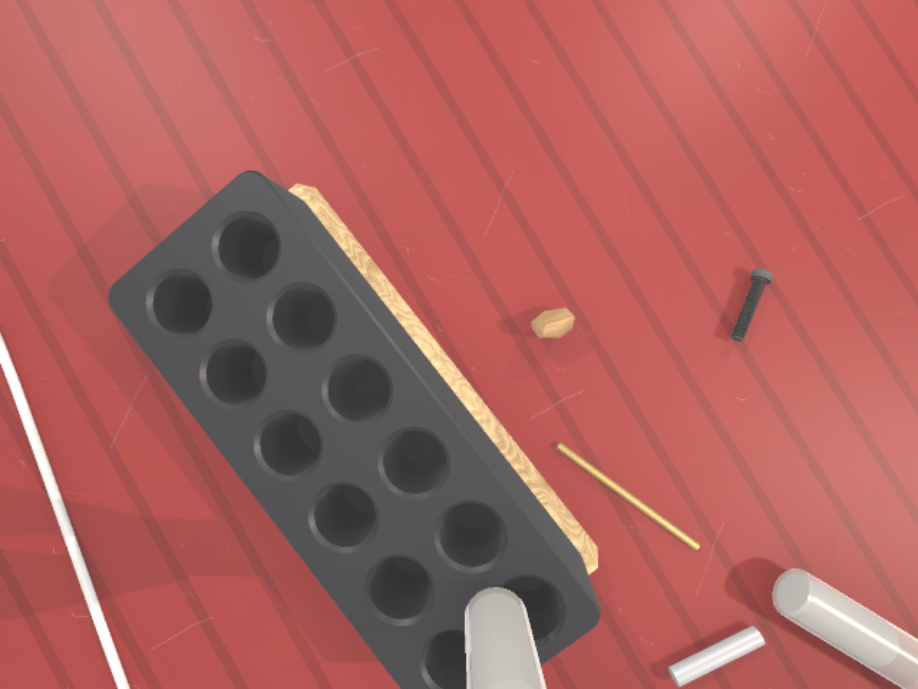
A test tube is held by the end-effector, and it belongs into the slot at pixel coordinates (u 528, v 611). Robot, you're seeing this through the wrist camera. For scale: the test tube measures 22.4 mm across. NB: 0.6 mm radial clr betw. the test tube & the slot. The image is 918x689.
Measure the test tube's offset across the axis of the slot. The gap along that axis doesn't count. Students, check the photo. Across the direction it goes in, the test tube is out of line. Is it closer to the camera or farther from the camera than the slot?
Farther
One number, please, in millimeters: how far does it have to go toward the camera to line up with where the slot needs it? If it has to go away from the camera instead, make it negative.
+0.8 mm
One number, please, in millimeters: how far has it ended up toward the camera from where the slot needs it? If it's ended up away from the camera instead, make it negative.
-0.8 mm
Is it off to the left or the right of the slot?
left
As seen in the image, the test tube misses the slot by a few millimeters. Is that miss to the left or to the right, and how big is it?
To the left, 11.8 mm
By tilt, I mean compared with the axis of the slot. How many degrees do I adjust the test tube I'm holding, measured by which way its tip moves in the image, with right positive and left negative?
6°
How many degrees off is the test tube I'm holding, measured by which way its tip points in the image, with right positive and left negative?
-6°
